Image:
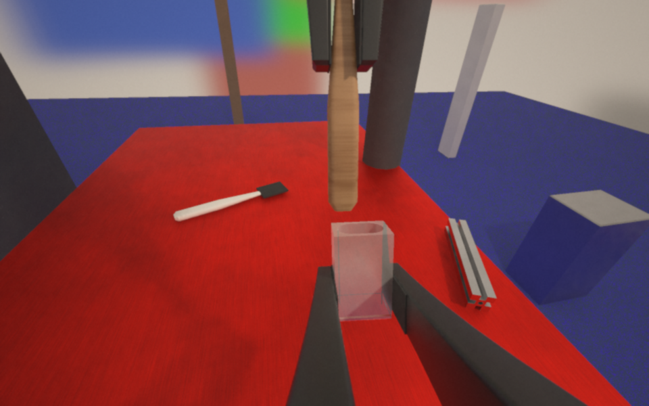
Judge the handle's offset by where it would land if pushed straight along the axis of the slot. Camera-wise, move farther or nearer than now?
Nearer

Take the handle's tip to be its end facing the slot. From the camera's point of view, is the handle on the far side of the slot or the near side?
The far side

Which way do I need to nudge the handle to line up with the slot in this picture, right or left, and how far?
Right, 8 mm

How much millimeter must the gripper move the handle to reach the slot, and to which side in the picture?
8 mm to the right
